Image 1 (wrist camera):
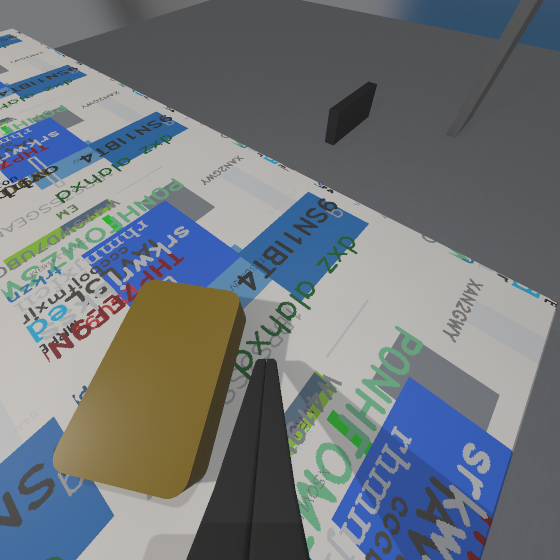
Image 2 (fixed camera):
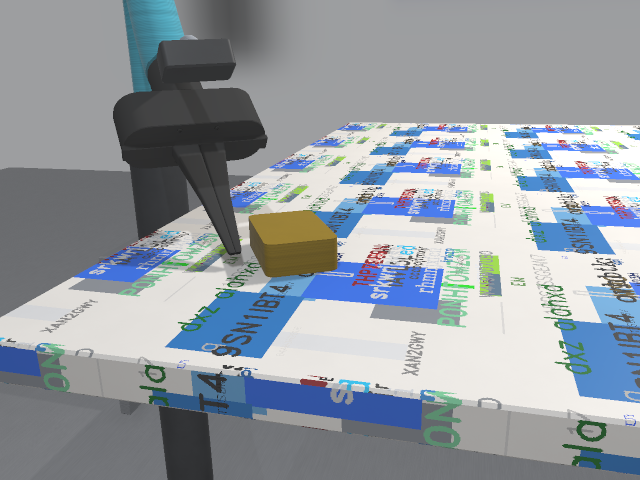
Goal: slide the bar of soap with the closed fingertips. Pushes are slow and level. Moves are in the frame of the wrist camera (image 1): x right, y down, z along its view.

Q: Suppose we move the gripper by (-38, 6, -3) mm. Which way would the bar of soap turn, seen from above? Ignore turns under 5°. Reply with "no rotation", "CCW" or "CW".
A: no rotation
